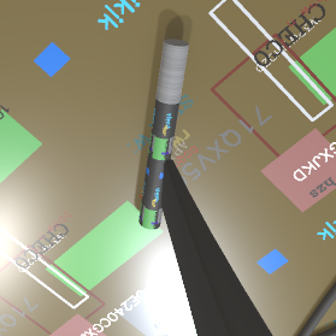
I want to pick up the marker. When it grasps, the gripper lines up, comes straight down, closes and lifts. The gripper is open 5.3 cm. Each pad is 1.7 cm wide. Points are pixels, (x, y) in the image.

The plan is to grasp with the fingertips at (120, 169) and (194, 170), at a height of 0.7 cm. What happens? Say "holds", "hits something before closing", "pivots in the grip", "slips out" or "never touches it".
holds
